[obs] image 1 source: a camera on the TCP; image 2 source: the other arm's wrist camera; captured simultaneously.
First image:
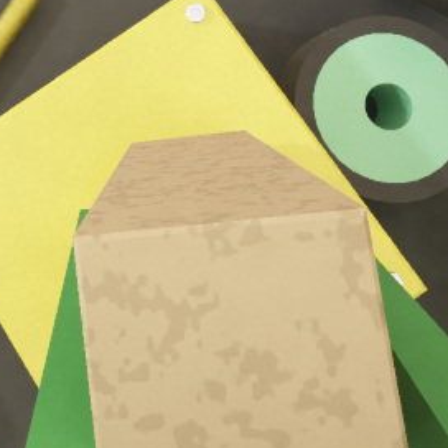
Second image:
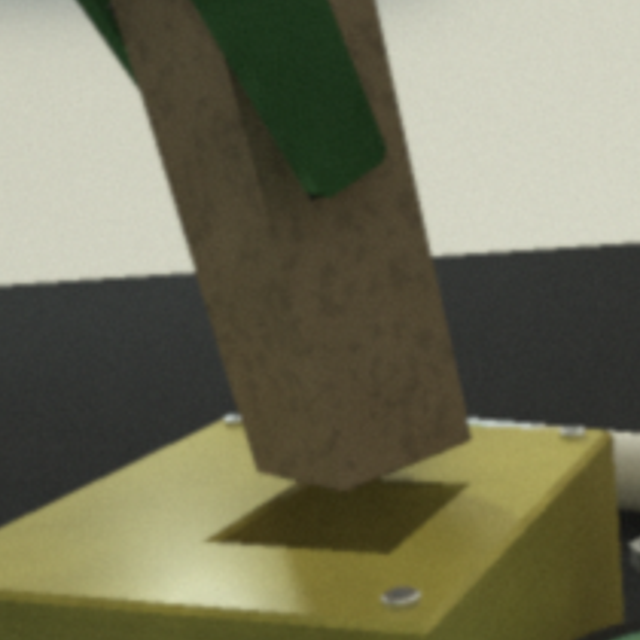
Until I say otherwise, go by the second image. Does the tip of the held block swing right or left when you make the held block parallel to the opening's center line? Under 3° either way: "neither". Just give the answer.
left
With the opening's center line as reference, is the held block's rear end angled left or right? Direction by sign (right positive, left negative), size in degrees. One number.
-5.4
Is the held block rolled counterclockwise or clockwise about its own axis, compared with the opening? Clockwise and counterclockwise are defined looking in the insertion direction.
clockwise
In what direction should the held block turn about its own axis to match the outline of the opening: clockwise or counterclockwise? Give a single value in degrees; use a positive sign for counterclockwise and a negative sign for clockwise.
27.4
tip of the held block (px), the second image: (365, 458)
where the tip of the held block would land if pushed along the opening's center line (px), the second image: (370, 491)
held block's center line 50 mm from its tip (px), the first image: (211, 262)
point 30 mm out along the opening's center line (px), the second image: (308, 300)
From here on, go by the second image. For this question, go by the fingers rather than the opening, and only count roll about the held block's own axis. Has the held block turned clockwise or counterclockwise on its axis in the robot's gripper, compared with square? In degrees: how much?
counterclockwise, 4.2°
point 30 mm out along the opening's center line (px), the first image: (244, 254)
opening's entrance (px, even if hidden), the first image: (217, 226)
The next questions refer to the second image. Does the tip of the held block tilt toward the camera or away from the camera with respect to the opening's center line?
toward
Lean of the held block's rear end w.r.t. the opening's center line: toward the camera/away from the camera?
away
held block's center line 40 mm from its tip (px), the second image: (290, 174)
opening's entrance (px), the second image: (344, 511)
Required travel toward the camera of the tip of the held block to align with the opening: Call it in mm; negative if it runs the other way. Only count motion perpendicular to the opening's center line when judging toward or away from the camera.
7.4
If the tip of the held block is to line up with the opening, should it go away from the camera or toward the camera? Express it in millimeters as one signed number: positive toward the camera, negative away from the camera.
7.4
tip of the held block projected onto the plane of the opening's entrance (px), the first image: (192, 191)
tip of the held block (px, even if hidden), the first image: (195, 194)
